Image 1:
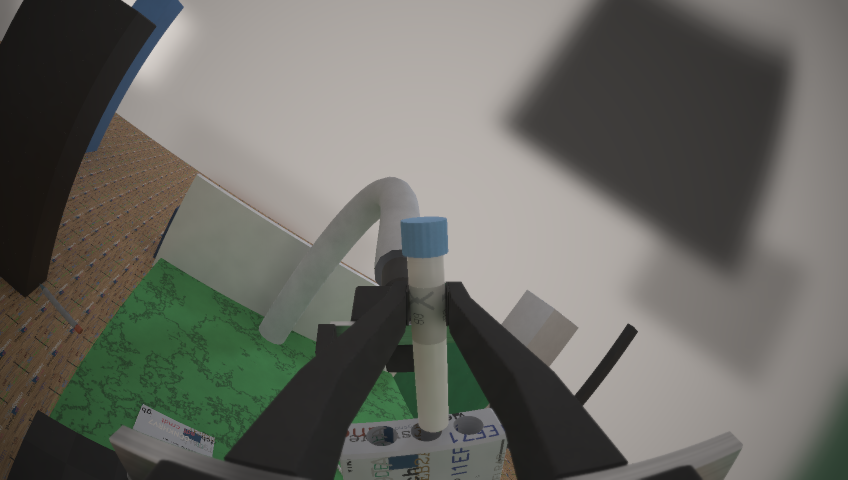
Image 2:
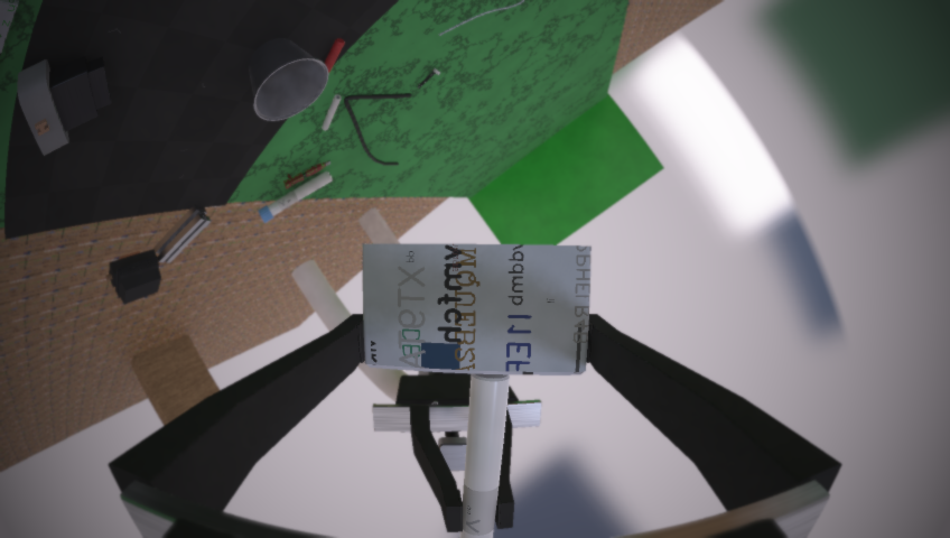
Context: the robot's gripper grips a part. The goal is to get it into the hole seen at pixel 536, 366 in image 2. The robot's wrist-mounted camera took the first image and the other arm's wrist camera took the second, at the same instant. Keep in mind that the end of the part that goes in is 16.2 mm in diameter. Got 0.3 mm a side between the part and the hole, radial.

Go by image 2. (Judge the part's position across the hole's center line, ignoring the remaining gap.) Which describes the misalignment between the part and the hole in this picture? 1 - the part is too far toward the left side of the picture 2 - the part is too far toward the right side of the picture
1
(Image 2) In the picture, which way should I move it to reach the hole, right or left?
right
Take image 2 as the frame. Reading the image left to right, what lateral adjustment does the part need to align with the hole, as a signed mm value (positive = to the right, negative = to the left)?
+19 mm
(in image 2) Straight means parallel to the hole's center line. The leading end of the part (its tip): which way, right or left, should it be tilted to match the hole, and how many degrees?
Left, 3°
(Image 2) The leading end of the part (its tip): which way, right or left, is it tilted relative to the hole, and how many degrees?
Right, 3°
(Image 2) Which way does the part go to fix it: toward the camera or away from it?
Away from the camera, 3 mm.
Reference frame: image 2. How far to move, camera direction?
3 mm away from the camera.
